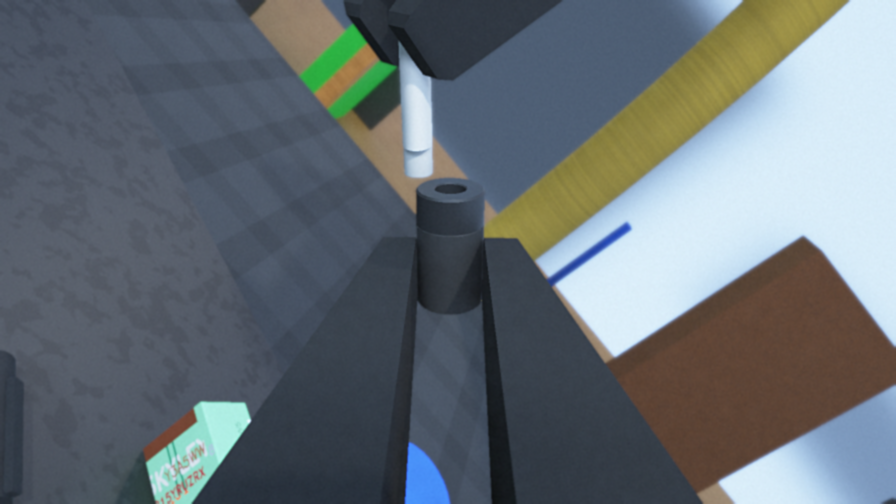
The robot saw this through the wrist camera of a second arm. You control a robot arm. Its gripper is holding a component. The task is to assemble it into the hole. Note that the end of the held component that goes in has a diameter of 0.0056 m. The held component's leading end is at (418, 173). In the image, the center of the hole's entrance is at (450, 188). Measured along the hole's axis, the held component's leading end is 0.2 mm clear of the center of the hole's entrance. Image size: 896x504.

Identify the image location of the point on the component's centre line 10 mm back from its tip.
(416, 124)
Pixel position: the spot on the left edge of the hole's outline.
(434, 188)
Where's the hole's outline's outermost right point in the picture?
(466, 188)
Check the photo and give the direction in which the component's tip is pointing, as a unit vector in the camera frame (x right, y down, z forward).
[0.01, 0.92, 0.40]
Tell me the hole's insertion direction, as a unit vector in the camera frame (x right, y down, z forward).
[-0.01, 0.91, 0.42]
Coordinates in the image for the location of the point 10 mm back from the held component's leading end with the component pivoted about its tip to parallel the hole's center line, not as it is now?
(417, 124)
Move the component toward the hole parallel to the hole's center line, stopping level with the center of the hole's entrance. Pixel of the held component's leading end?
(418, 174)
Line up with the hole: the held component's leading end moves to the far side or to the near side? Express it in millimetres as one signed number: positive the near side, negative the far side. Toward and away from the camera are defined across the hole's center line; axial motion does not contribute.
7.8
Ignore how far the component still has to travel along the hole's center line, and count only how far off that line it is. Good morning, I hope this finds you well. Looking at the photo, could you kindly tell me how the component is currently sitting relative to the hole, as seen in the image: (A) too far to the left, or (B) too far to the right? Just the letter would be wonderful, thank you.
A
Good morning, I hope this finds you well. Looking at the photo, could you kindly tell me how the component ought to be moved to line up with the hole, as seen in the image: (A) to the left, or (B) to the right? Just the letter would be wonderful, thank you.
B
